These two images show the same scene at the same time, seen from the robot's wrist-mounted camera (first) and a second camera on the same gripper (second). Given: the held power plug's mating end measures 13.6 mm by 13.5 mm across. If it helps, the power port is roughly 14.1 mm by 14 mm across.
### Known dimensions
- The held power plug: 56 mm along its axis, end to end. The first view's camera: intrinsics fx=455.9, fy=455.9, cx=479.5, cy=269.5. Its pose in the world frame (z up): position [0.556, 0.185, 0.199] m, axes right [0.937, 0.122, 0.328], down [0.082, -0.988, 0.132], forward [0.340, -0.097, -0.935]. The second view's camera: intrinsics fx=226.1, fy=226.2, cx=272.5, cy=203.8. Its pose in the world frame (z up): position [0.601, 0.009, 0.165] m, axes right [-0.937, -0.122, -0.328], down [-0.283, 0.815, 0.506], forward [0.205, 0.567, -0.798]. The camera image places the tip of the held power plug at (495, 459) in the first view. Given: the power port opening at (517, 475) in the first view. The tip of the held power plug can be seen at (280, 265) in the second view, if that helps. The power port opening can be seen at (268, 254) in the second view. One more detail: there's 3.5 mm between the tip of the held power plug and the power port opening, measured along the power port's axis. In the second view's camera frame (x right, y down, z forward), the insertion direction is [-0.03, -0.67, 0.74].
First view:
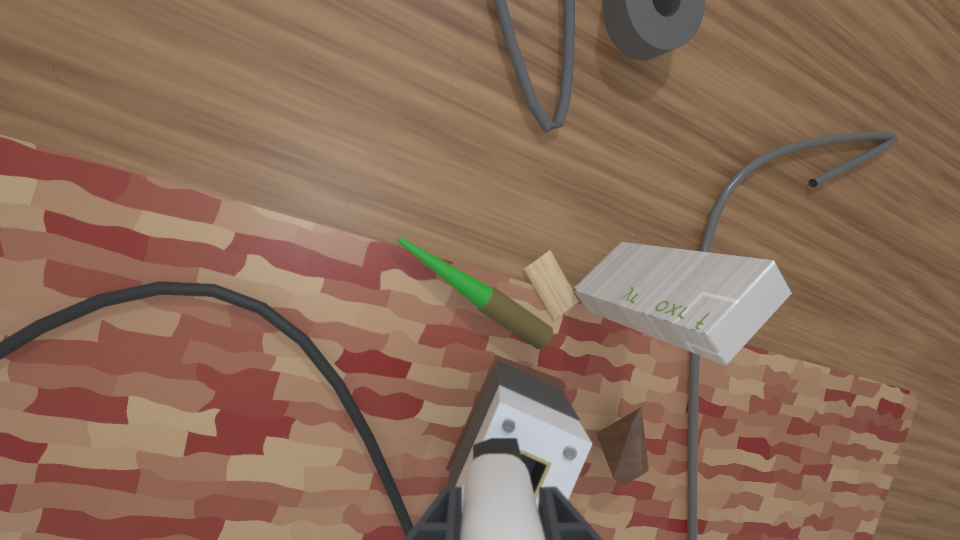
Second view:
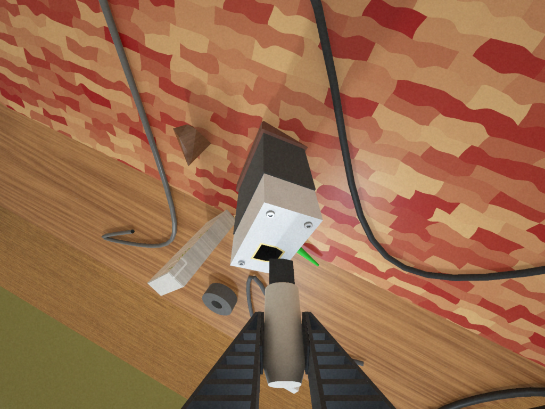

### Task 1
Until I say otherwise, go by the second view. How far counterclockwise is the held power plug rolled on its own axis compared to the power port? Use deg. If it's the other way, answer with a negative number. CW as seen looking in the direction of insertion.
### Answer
24
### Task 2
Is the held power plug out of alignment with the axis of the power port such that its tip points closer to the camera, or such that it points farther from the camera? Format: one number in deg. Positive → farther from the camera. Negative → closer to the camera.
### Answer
1
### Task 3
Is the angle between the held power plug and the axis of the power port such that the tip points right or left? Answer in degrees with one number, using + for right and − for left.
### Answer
2
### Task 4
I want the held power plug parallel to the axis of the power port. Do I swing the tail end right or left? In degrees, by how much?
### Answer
2° right
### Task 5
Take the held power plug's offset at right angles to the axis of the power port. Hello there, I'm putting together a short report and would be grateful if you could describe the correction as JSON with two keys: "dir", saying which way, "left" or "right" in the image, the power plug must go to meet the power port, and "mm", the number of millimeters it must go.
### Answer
{"dir": "left", "mm": 7.0}
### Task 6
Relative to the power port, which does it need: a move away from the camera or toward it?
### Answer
toward
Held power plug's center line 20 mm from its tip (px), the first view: (497, 489)
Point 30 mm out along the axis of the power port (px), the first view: (523, 526)
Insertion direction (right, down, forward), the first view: [0.03, 0.03, 1.00]
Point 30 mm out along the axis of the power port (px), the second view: (269, 305)
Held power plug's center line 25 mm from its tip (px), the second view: (282, 307)
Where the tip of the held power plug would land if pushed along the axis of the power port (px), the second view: (280, 260)
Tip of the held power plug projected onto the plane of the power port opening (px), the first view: (495, 455)
